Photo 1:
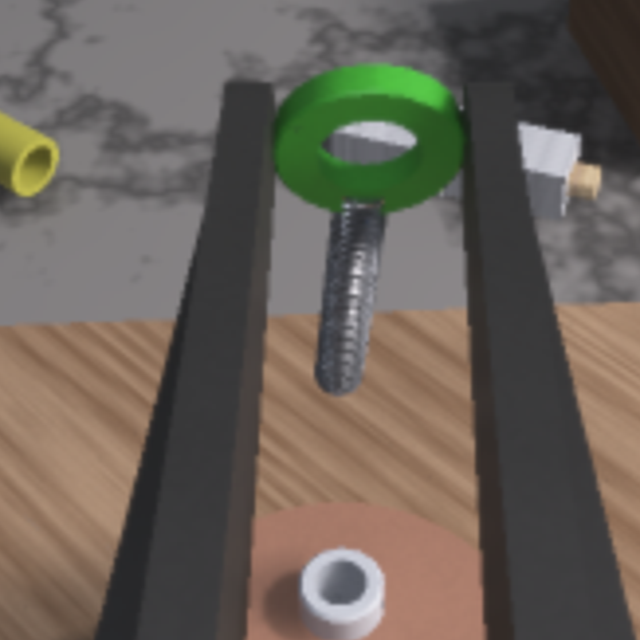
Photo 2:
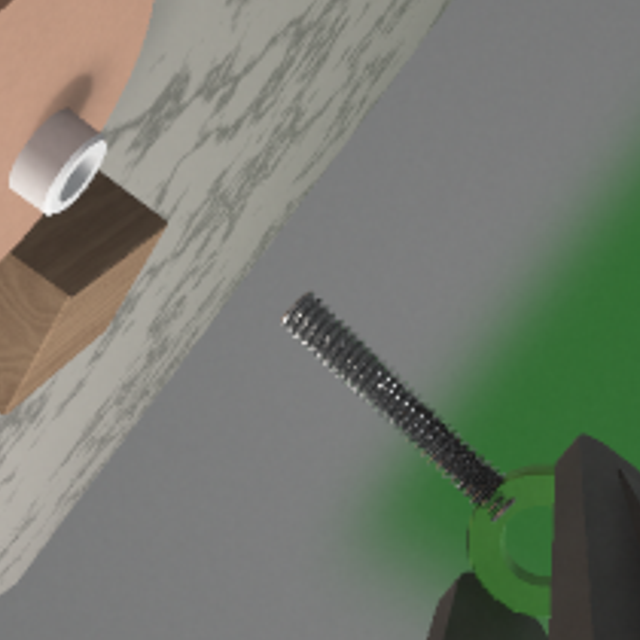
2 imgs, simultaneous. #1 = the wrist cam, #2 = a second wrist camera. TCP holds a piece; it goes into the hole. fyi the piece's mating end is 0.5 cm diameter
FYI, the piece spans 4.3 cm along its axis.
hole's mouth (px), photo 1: (340, 582)
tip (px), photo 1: (338, 376)
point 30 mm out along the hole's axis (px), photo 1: (338, 390)
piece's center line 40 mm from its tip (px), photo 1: (373, 106)
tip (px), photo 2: (295, 306)
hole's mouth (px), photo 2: (78, 177)
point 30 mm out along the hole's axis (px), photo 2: (345, 376)
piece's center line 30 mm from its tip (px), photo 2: (506, 506)
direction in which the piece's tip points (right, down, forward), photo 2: [-0.72, -0.69, -0.08]
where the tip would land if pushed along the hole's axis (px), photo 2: (112, 169)
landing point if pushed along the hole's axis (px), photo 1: (339, 512)

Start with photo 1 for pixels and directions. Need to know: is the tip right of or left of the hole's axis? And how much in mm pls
0 mm

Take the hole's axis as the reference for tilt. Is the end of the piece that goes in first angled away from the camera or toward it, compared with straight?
away

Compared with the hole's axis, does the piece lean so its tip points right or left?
left

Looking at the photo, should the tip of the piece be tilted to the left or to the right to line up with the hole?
To the right.

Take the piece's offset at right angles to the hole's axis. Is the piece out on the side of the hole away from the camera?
Yes

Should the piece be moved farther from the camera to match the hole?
No
